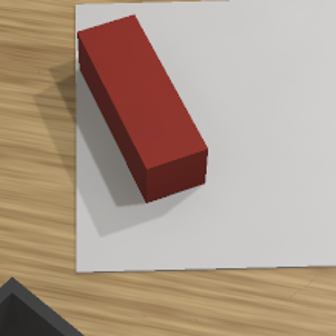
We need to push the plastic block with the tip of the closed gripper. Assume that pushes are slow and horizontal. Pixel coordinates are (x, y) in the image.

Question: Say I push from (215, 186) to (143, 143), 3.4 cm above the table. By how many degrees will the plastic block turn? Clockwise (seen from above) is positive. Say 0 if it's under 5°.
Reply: 12
